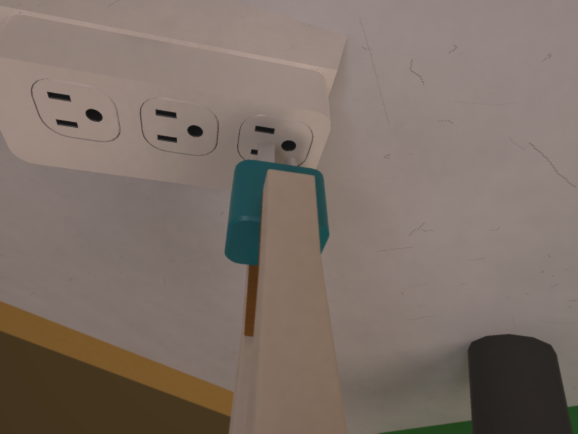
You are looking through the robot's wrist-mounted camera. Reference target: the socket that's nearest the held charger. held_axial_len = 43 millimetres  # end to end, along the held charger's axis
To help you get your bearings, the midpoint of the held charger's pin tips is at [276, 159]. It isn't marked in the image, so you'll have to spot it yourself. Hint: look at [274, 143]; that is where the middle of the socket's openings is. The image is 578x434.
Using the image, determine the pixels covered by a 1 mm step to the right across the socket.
2.4
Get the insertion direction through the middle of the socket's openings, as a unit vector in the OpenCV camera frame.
[0.00, -0.80, 0.61]
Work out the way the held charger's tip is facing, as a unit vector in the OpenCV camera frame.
[-0.01, -0.76, 0.65]
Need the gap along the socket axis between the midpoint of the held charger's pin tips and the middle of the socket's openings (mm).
8.4 mm
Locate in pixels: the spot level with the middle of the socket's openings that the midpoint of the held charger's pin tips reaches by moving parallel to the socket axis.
[276, 144]
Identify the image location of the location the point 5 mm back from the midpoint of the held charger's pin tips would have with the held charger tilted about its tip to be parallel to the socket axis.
[276, 168]
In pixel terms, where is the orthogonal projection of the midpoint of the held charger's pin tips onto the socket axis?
[274, 158]
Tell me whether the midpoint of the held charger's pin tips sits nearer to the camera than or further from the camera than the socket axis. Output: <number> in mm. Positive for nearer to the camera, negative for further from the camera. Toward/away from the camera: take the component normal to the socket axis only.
-0.4
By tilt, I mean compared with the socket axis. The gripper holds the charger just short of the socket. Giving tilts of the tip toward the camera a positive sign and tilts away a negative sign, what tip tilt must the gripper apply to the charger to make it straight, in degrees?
+3°
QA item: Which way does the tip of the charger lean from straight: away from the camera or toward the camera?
The tip leans 3° away from the camera.
